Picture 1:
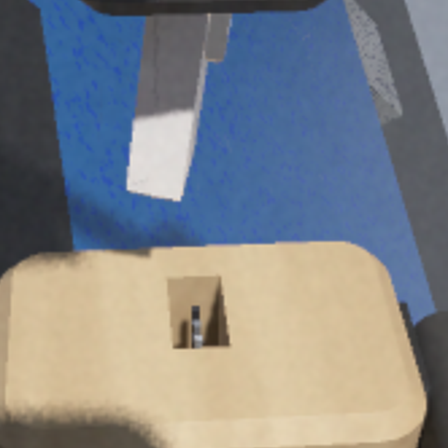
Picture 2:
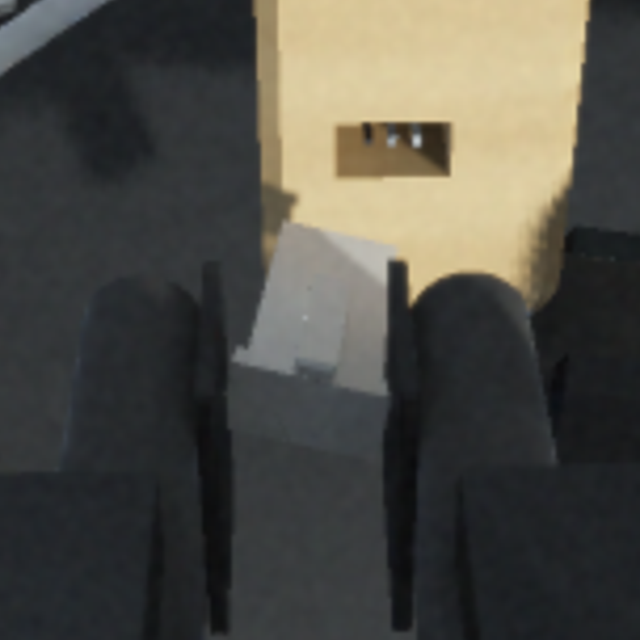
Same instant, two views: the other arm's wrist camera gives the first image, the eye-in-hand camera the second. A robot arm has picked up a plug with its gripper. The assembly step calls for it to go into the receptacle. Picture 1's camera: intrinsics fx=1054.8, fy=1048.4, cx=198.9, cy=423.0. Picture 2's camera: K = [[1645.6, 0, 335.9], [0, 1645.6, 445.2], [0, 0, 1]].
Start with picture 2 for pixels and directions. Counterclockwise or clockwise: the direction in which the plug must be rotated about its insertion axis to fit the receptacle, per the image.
counterclockwise

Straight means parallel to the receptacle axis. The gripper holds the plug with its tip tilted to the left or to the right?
The tip is tilted to the right.

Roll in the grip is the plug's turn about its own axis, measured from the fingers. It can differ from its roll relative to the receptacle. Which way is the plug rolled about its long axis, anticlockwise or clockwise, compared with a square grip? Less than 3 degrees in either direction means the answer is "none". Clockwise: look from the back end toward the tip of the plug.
Clockwise

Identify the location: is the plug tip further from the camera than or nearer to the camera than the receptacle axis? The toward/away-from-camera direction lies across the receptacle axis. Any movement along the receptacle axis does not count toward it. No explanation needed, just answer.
Further

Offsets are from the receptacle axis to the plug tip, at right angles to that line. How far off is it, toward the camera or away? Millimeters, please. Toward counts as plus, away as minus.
-2.5 mm

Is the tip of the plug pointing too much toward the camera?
No

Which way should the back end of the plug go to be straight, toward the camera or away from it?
Away from the camera, by 9°.
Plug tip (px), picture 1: [160, 172]
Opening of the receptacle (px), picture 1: [197, 311]
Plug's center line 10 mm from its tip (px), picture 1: [176, 60]
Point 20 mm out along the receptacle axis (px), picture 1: [200, 117]
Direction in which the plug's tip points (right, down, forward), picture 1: [-0.14, 0.73, 0.66]
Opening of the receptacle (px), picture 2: [393, 150]
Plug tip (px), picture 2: [334, 257]
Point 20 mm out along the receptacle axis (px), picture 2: [407, 286]
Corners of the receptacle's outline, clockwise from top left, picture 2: [334, 123], [453, 122], [450, 177], [335, 178]
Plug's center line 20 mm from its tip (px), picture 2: [310, 381]
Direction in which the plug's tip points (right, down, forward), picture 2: [0.08, -0.51, 0.85]
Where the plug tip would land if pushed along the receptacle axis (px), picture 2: [331, 181]
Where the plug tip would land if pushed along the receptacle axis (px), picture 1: [162, 275]
